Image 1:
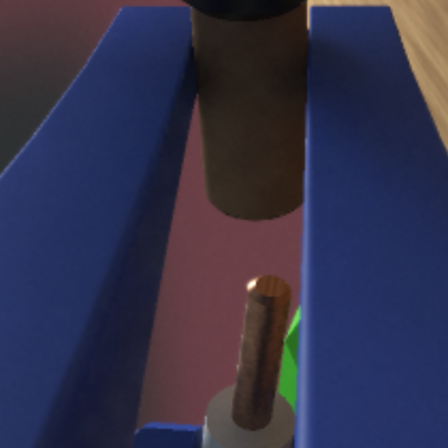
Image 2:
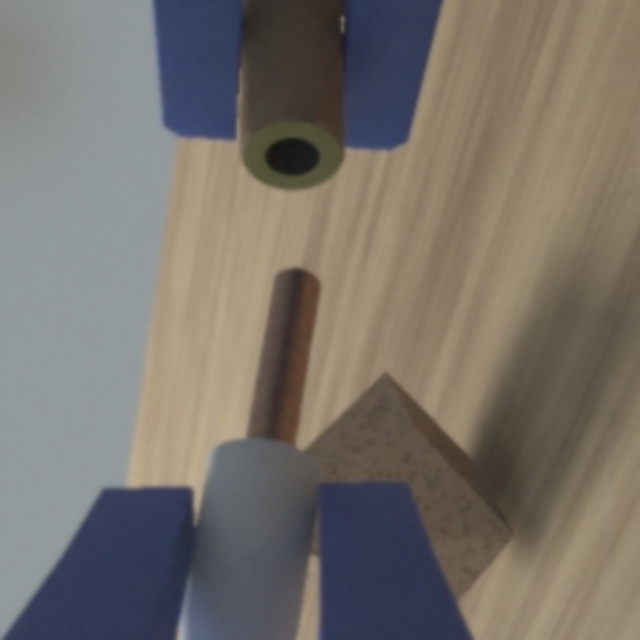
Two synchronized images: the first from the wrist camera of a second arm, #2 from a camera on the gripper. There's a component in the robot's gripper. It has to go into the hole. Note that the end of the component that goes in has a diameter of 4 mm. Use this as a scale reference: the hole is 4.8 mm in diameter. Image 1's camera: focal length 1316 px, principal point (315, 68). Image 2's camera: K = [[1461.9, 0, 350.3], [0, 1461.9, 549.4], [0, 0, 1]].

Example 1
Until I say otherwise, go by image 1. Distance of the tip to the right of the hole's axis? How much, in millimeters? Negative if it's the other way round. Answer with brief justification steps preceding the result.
Tip at (270, 285), hole at (258, 189)
Gap along the axis ≈ 11.9 mm
Pushed straight in, it lands at (265, 180)
Its miss has a component of 7.1 px right
Scale that way ≈ 11.74 px/mm
Offset = 7.1 / 11.74 = 0.6 mm
Answer: 0.6
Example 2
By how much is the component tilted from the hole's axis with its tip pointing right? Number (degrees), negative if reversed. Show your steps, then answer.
Tip at (270, 285)
20 mm back along its center line: (248, 431)
If it were straight, that would be at (278, 441)
The difference has a component of 29.1 px left
At about 10.15 px/mm, that's 29.1 / 10.15 = 2.9 mm
Its rear end leans asin(2.9 / 20) = 8° that way, so its tip points right
Answer: 8
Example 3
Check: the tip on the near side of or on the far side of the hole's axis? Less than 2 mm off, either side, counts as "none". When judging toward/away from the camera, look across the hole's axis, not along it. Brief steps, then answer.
Image 1: tip at (270, 285), hole at (258, 189)
Image 2: tip at (298, 277), hole at (292, 156)
Let g be the gap along the axis, d the offset away from image 1's camera, and s the offset to the right in image 1
s ≈ 0.6 mm
In image 1 it looks 8.8 mm out along the axis: 0.8 g - 0.6 d = 8.8
In image 2 it looks 9.6 mm out along the axis: 0.74 g + 0.67 d + 0.1 s = 9.6
Solving: g = 11.9 mm, d = 1.1 mm
Answer: none
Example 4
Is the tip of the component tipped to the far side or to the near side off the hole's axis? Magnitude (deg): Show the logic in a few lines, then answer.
Tip at (270, 285)
20 mm back along its center line: (248, 431)
If it were straight, that would be at (278, 441)
The difference has a component of 9.3 px to the far side
At about 7.72 px/mm, that's 9.3 / 7.72 = 1.2 mm
Its rear end leans asin(1.2 / 20) = 3° that way, so its tip points to the near side
Answer: 3 deg to the near side
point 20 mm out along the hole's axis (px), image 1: (267, 361)
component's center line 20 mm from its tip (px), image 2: (262, 489)
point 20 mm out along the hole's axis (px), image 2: (294, 349)
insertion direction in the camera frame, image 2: [-0.03, -0.89, 0.46]
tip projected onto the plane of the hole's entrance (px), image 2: (297, 167)
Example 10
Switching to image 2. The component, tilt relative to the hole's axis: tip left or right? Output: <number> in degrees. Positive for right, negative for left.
9
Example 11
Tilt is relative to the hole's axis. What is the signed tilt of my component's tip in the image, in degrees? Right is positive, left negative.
9°
